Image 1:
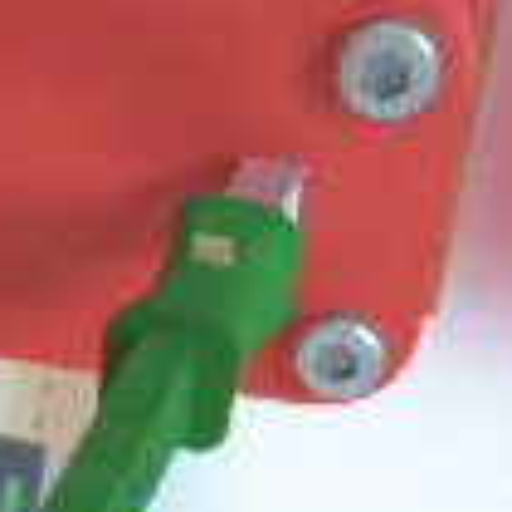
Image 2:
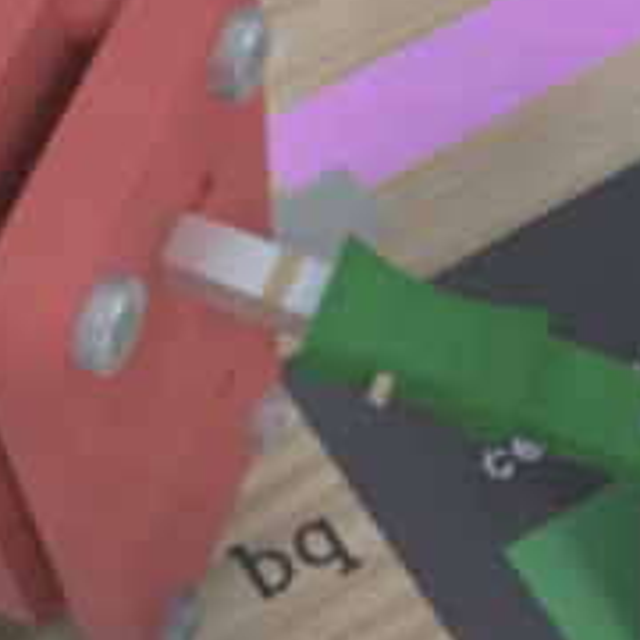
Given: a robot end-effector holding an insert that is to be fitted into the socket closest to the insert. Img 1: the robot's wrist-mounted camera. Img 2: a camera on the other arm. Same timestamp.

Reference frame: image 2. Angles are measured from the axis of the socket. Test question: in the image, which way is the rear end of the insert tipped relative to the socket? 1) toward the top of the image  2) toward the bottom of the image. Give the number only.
2
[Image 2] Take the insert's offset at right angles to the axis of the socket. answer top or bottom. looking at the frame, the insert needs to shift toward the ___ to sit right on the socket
top
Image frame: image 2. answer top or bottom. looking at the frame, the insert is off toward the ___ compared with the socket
bottom
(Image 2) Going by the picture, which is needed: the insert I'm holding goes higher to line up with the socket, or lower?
higher
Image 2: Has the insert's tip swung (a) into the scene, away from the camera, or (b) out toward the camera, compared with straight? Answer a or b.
b
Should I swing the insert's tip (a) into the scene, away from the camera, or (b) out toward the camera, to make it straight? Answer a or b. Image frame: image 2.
a
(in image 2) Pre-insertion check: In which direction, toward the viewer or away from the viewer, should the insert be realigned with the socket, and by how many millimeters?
Away from the viewer, 6.1 mm
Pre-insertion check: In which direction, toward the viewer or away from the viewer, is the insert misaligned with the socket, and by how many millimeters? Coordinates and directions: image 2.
Toward the viewer, 6.1 mm
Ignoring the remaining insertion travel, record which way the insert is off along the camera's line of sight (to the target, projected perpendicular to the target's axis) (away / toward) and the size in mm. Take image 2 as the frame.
Toward, 6.1 mm
